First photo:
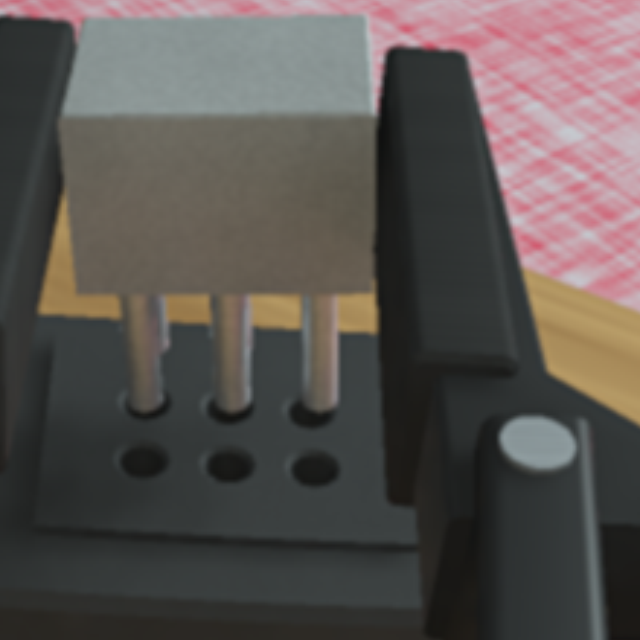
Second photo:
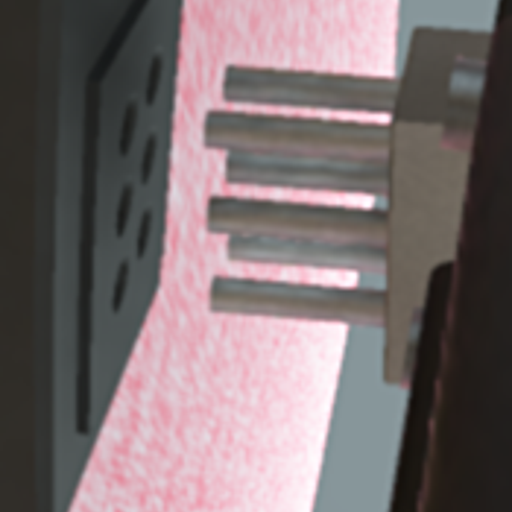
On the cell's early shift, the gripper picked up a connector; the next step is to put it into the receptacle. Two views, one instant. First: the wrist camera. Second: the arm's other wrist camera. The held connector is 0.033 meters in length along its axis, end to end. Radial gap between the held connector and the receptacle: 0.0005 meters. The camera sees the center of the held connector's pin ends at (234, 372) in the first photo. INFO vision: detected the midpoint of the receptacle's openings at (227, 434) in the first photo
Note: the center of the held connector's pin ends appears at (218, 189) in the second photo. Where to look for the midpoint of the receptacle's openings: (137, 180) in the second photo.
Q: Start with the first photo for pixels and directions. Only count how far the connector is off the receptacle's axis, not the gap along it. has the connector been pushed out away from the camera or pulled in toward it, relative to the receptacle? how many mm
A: pushed out away from the camera, 1.2 mm
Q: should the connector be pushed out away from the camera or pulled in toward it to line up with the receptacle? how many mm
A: pulled in toward the camera, 1.2 mm
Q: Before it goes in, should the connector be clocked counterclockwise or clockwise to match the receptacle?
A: counterclockwise
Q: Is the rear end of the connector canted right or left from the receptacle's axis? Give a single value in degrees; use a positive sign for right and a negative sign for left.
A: -6
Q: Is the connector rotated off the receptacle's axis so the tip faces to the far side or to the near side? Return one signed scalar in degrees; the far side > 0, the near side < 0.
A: -1
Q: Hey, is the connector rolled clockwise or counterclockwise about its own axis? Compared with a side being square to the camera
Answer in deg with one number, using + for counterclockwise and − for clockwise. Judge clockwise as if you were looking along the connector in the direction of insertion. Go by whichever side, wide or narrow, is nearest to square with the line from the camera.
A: -4
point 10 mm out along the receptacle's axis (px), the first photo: (235, 355)
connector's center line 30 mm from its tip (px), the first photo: (222, 94)
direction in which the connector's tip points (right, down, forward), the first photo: [0.03, 0.86, 0.51]
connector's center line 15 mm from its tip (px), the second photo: (394, 203)
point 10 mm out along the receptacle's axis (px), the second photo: (251, 203)
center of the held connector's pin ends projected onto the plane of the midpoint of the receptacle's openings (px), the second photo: (140, 174)
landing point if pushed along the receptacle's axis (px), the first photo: (228, 426)
